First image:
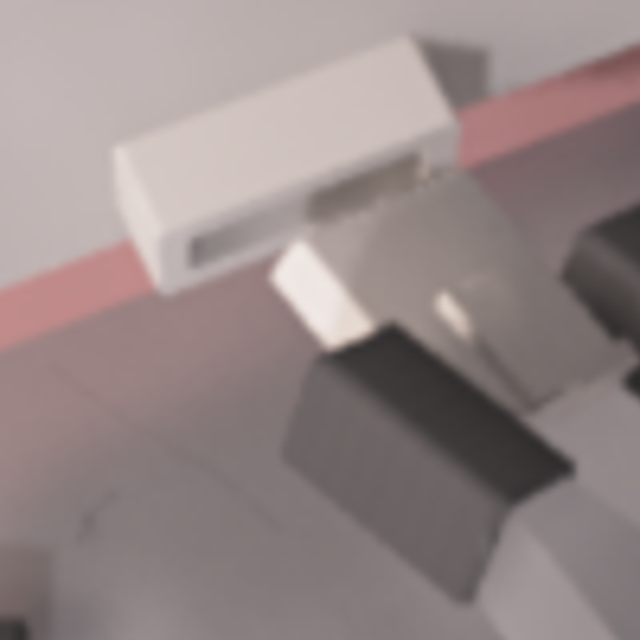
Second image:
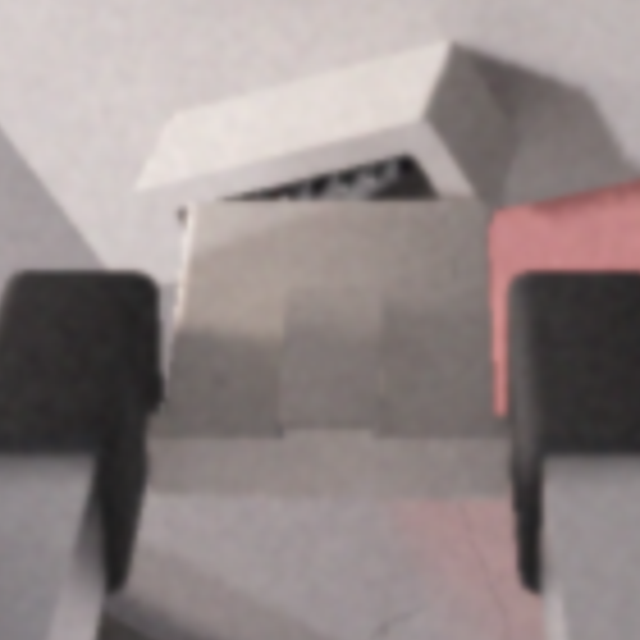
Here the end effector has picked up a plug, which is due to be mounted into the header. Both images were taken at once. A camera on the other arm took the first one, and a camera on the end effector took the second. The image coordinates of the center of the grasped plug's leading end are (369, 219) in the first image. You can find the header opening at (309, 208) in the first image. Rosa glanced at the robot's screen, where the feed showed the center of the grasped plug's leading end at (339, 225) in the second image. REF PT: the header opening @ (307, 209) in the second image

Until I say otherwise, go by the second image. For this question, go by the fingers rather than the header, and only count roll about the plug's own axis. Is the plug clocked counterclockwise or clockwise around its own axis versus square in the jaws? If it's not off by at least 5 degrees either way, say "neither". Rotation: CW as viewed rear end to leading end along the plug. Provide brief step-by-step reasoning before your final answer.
Across its leading end, its midline runs from (191, 225) to (487, 225)
Square in the fingers, that would run from (191, 225) to (487, 225)
So it's rolled about 0°
=> neither
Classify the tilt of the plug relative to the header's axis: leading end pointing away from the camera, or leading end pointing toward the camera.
Away
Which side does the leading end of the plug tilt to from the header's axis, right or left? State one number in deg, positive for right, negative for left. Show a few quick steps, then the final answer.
Leading end at (339, 225)
20 mm back along its center line: (330, 454)
If it were straight, that would be at (246, 451)
The difference has a component of 77.9 px right
At about 16.25 px/mm, that's 77.9 / 16.25 = 4.8 mm
Its rear end leans asin(4.8 / 20) = 14° that way, so its leading end points left
=> -14
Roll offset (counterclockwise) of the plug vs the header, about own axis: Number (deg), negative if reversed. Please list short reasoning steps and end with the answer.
Across its leading end, its midline runs from (191, 225) to (487, 225)
Matched to the header, that would run from (214, 278) to (469, 171)
So it's rolled about 29° clockwise
=> -29
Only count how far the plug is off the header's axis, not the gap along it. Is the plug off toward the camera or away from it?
toward
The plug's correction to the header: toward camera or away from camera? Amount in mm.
Away from camera, 2.9 mm.
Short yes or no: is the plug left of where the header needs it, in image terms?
No
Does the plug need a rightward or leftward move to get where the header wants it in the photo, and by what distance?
Leftward, 2.5 mm
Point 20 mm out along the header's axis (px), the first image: (416, 419)
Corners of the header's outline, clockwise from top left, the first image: (187, 240), (431, 145), (428, 178), (188, 271)
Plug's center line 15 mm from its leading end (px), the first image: (488, 362)
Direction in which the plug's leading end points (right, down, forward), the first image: [-0.63, -0.74, 0.26]
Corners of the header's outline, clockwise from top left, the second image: (172, 210), (412, 152), (449, 208), (210, 262)
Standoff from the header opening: 2.8 mm
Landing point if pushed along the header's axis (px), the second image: (351, 198)
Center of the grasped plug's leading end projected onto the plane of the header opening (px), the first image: (354, 190)
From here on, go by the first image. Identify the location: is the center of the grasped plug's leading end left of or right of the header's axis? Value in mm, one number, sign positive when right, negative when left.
3.8
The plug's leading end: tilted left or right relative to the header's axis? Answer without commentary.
Left
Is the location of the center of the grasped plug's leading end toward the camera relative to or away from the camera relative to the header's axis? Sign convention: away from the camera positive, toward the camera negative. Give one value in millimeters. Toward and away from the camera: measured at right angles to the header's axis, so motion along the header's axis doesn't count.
0.8
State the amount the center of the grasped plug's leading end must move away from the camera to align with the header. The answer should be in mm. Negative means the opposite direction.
-0.8
